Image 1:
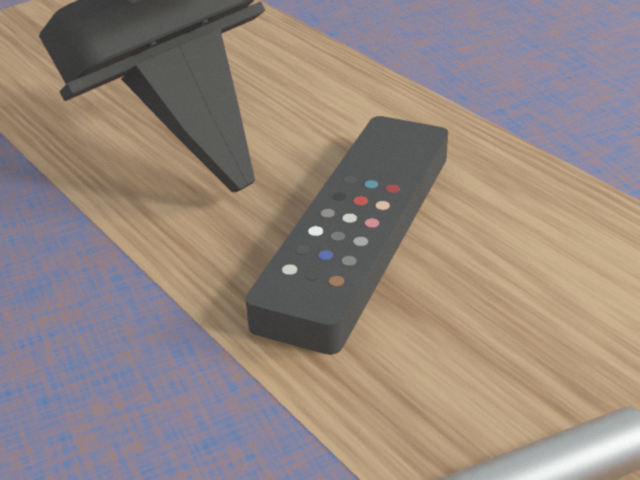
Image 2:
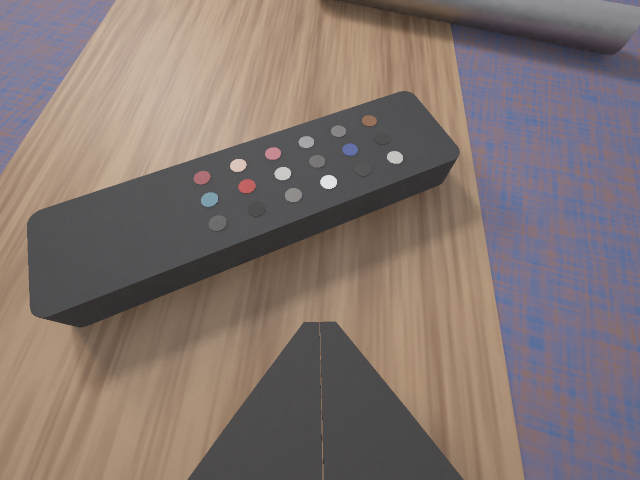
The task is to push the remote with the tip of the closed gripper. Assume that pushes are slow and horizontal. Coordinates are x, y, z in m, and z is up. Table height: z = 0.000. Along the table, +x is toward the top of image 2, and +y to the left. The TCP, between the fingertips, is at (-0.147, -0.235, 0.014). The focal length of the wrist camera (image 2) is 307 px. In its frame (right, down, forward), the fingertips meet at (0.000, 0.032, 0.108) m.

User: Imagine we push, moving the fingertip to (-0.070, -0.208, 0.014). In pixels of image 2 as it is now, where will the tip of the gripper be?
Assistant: (261, 159)

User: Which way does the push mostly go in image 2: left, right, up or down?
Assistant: up

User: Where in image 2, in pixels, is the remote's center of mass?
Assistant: (260, 195)

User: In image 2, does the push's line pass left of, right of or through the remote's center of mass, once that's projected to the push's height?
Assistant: Right of it

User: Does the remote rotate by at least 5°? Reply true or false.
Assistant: true

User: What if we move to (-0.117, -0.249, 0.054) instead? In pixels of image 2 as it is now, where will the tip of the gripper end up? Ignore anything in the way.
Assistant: (368, 196)

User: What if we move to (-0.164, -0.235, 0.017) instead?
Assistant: (319, 388)
